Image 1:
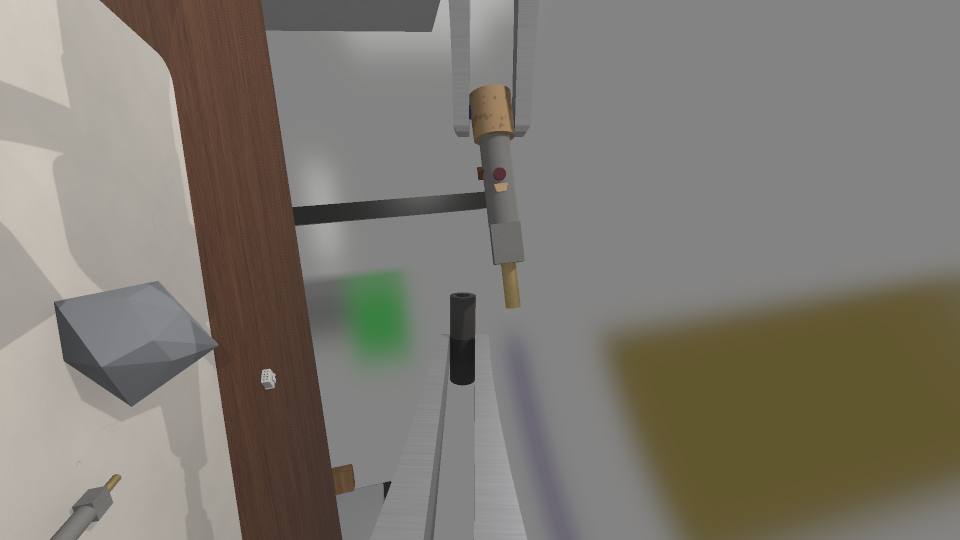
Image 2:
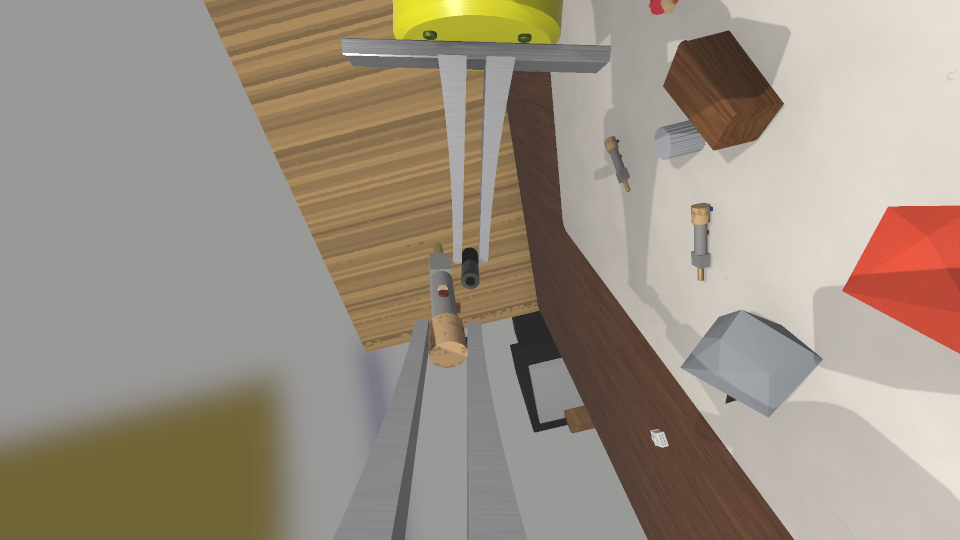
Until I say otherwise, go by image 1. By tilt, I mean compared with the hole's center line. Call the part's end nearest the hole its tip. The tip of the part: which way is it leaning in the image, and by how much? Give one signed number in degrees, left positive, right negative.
-7°
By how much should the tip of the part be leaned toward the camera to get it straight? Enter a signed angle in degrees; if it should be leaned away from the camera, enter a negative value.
-10°
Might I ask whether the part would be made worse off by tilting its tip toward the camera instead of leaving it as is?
Yes
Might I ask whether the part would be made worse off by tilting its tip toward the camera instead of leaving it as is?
Yes
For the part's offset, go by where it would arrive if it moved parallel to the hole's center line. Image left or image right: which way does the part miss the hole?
Image right
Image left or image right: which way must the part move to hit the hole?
Image left
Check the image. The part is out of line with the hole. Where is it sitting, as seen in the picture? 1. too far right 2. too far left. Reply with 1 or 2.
1
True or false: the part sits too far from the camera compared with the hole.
False
